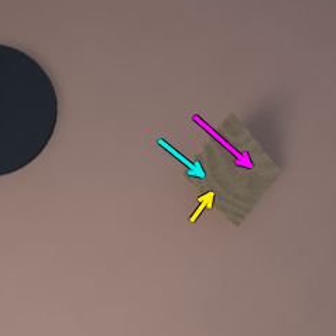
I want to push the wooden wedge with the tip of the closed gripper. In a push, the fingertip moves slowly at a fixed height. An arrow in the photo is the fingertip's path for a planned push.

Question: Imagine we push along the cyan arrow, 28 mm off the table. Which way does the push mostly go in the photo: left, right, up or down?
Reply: right

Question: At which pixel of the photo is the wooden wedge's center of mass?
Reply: (226, 168)

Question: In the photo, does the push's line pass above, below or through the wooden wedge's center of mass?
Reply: Below it

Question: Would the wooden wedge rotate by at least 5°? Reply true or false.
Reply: true
